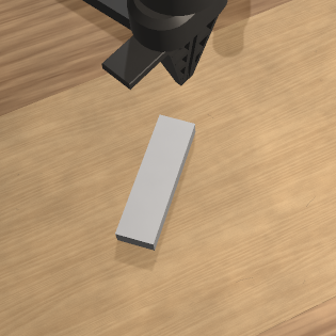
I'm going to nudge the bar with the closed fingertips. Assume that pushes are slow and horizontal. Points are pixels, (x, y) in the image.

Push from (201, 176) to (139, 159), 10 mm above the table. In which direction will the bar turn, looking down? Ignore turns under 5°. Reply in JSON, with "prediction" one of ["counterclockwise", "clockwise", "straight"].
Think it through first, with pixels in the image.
In the image, it goes mostly left.
The center of mass is at (157, 180).
The push's line passes above the center of mass.
Pushing left, above the center of mass, turns it counterclockwise.
Answer: {"prediction": "counterclockwise"}
